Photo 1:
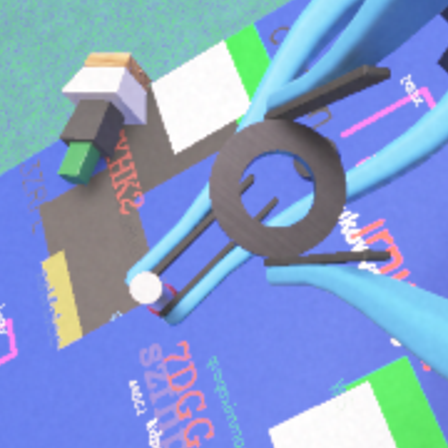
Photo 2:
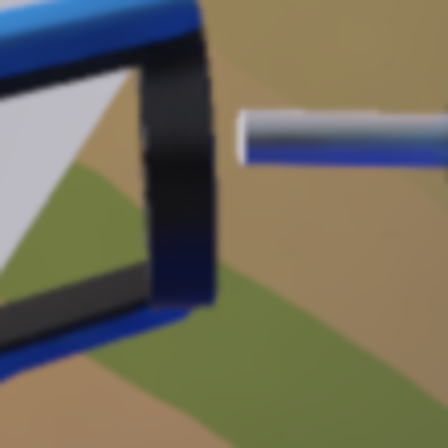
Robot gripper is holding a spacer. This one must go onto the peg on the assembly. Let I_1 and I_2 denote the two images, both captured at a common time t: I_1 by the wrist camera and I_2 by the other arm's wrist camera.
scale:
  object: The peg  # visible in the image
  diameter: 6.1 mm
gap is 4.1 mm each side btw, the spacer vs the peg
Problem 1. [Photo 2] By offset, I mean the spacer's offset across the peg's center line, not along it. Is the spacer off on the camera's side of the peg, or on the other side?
the camera's side

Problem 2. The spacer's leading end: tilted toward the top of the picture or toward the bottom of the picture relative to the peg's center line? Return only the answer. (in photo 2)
up

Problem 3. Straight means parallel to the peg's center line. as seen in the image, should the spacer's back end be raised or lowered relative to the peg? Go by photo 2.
it should be raised.

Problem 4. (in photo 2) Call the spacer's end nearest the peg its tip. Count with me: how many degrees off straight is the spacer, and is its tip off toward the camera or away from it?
3 degrees, toward the camera.

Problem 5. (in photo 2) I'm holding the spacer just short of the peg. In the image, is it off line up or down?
down

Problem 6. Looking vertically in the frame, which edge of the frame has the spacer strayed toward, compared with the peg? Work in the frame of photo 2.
The bottom edge
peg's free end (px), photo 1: [145, 287]
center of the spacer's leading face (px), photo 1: [276, 191]
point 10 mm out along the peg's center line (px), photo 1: [140, 284]
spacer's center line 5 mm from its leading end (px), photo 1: [278, 188]
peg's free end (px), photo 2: [241, 137]
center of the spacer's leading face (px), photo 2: [206, 161]
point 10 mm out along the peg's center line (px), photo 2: [148, 135]
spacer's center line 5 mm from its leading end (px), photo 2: [148, 163]
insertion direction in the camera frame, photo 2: [0.96, -0.01, 0.27]
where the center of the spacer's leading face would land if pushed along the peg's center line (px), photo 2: [286, 162]
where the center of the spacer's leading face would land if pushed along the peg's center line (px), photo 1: [274, 198]

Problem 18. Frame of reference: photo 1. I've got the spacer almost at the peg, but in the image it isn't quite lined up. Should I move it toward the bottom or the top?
bottom

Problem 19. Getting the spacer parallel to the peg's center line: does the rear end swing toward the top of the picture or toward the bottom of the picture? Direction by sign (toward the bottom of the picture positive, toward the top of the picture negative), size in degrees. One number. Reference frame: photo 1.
-4
